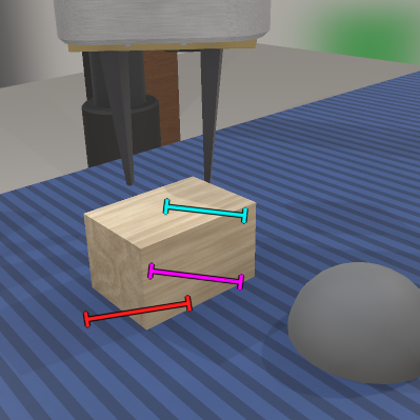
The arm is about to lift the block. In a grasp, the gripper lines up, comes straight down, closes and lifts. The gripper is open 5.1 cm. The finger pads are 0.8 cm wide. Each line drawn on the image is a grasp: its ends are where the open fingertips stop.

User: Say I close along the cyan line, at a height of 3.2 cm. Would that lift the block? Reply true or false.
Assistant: false
